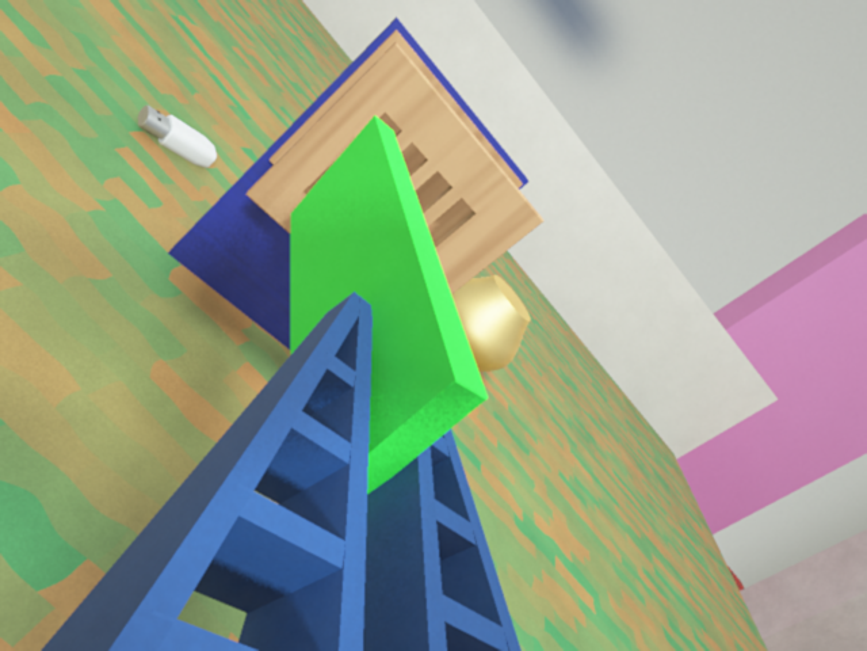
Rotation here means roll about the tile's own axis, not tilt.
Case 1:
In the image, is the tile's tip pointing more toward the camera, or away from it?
away
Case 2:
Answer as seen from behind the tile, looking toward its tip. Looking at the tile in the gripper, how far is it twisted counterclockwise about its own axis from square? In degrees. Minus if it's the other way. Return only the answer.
+5
